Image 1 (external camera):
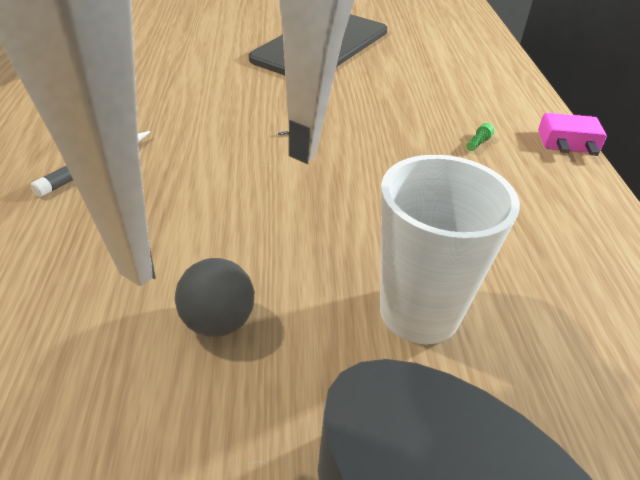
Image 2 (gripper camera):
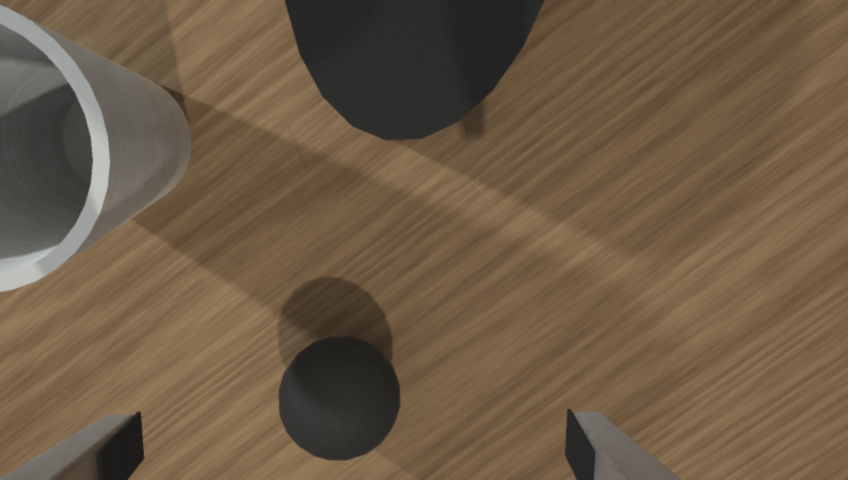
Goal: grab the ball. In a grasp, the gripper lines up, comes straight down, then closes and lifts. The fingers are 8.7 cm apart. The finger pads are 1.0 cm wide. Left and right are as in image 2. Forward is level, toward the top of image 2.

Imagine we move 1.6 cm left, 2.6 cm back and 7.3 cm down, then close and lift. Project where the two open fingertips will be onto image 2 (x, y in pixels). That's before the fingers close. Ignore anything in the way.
[189, 403] and [459, 402]

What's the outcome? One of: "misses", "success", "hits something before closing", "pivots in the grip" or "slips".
success

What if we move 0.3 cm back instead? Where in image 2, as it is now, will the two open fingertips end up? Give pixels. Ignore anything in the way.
[144, 449] and [565, 446]

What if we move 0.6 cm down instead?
[153, 422] and [559, 419]
